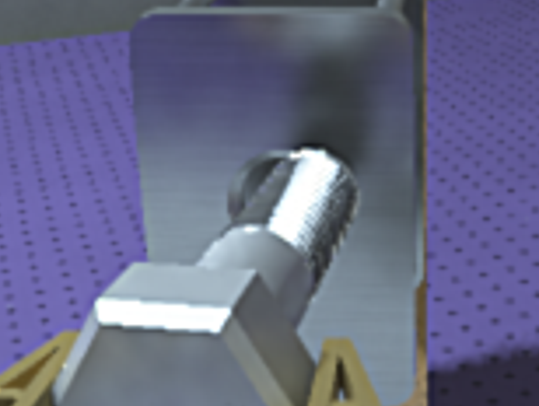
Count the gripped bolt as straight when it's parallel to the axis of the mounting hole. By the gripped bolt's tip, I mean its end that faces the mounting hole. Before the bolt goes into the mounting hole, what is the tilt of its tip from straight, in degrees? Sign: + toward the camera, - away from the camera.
-4°
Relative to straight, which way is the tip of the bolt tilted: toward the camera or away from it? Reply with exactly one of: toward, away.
away
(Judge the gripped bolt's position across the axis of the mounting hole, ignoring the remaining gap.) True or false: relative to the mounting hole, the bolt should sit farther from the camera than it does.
True
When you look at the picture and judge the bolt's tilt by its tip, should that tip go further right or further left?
The tip should go further left.
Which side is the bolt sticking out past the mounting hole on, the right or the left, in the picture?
right
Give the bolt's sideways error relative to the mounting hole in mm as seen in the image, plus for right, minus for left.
+4 mm
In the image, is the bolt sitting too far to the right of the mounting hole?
Yes
